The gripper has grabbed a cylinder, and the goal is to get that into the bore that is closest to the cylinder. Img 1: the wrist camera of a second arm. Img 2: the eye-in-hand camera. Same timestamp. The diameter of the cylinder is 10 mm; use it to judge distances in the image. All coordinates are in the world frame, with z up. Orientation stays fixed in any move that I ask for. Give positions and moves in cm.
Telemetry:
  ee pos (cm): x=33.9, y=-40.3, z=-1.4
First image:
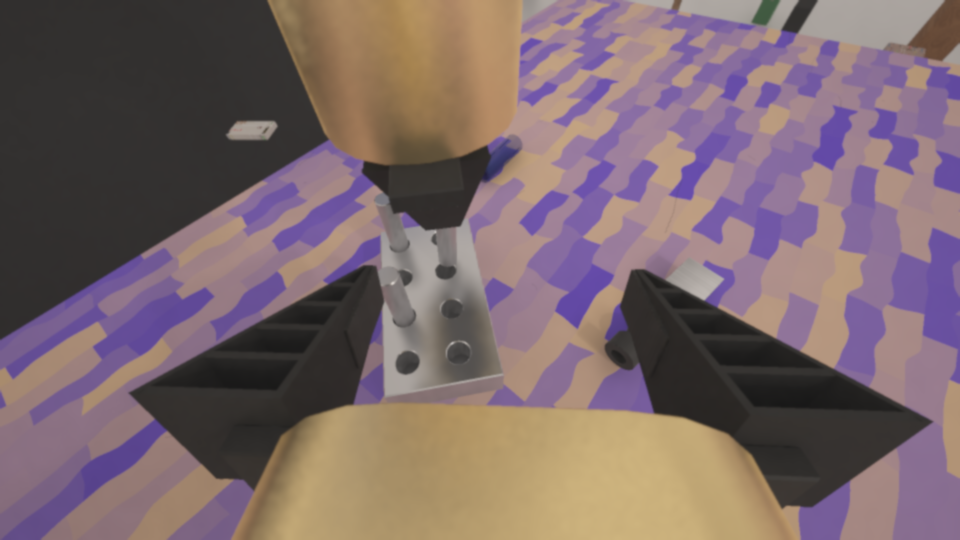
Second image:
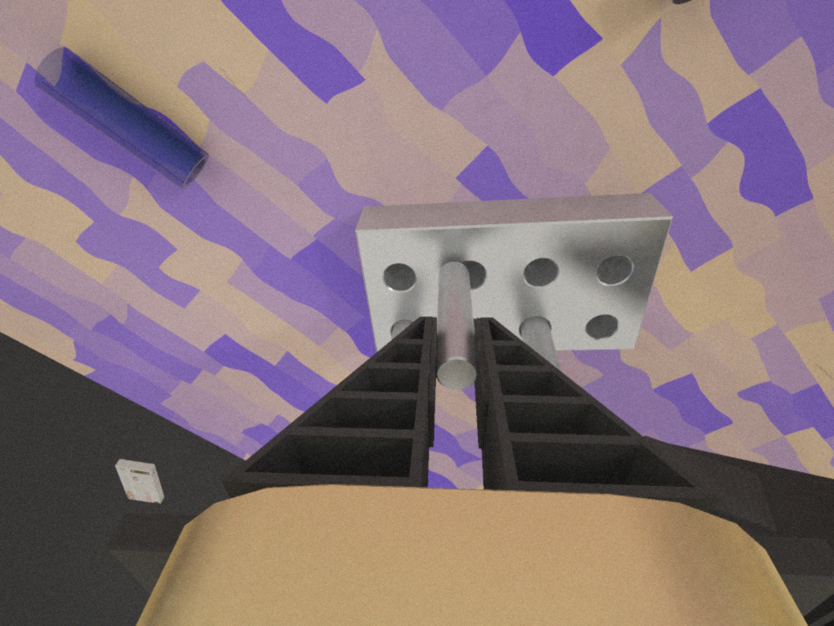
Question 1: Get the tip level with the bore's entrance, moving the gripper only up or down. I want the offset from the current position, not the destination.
x=0.0, y=0.0, z=-0.2
